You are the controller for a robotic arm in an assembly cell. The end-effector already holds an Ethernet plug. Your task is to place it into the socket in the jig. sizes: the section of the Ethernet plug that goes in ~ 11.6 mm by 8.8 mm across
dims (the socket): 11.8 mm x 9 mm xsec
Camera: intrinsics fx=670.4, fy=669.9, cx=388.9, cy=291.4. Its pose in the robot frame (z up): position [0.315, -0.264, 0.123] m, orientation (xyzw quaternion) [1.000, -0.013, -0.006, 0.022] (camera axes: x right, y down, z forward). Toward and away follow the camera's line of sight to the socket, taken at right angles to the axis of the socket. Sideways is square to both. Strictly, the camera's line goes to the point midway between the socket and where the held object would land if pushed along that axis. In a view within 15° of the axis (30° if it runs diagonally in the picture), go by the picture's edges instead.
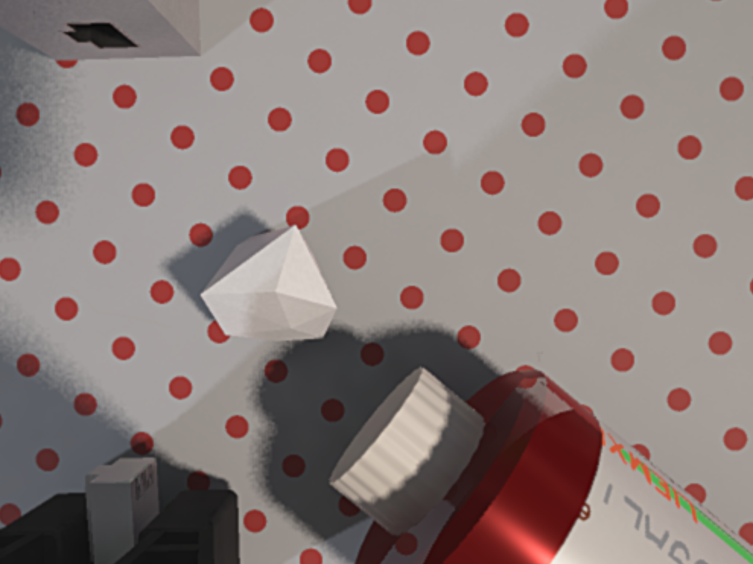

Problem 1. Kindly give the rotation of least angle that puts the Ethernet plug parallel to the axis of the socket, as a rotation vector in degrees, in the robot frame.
[-2, 0, 0]
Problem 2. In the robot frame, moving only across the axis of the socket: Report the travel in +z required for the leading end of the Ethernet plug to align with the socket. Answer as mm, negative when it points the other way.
+0.1
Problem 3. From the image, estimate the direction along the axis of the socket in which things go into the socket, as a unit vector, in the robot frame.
[0.00, 1.00, 0.00]
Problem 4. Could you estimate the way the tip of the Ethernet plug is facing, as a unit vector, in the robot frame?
[0.00, 1.00, 0.04]
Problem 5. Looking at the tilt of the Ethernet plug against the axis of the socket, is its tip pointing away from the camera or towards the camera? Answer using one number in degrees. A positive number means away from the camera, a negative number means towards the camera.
-2
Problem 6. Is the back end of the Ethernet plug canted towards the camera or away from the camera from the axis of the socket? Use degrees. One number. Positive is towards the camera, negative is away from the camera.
-2
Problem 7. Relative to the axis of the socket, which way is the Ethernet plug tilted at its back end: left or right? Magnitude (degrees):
1° right
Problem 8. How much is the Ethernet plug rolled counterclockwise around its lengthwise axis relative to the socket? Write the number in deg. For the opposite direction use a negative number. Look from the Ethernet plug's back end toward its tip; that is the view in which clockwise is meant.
0
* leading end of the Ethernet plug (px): (124, 469)
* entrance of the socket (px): (104, 35)
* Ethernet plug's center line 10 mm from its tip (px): (127, 526)
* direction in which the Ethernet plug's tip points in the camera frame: [-0.03, -1.00, -0.08]
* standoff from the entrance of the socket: 71.7 mm
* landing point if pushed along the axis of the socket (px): (104, 35)
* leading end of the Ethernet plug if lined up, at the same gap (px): (124, 469)
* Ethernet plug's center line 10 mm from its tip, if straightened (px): (126, 527)
